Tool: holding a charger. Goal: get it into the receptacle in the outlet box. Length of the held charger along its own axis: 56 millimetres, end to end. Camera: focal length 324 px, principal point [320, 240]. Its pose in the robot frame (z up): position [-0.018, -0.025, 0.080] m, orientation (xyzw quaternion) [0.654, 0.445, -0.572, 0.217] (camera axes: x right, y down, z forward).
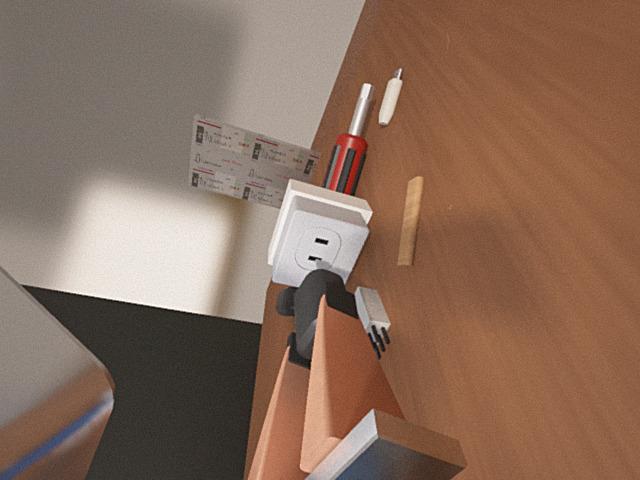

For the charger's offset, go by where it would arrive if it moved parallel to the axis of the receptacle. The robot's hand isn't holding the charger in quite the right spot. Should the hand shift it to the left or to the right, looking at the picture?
It should shift it to the right.

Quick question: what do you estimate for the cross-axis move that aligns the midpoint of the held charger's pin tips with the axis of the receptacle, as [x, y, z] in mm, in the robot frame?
[-4.3, 8.3, 0.6]

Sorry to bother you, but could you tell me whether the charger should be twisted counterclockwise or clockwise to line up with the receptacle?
Counterclockwise

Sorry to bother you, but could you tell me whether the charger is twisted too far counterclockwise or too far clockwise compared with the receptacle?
Clockwise

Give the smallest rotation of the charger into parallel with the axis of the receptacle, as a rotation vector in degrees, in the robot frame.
[0, 0, 0]

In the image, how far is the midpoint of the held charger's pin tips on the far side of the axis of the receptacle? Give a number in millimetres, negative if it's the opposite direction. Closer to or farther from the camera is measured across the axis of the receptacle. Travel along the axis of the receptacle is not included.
8.6
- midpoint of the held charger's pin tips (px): [315, 269]
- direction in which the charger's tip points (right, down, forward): [-0.11, -0.51, 0.86]
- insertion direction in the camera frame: [-0.11, -0.51, 0.86]
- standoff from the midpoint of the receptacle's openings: 6.4 mm
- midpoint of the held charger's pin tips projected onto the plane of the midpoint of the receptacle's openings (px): [314, 263]
